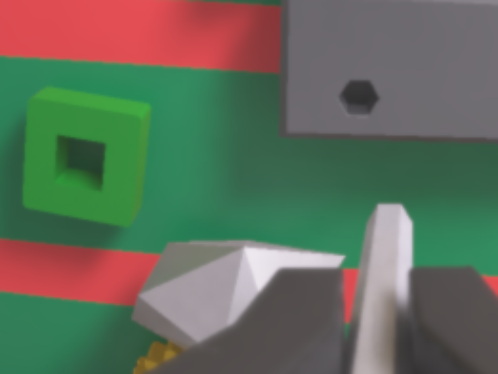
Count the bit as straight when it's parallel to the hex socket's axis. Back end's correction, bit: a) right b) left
a
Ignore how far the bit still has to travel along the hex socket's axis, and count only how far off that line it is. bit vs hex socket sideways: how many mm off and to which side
2 mm, right
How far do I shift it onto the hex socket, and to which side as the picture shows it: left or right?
2 mm to the left
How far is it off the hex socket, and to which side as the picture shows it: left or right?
2 mm to the right
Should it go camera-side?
Yes.
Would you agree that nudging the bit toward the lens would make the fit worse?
No
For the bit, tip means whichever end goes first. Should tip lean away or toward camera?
toward
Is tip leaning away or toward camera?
away
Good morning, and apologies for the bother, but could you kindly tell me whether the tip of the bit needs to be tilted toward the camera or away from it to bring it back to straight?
Toward
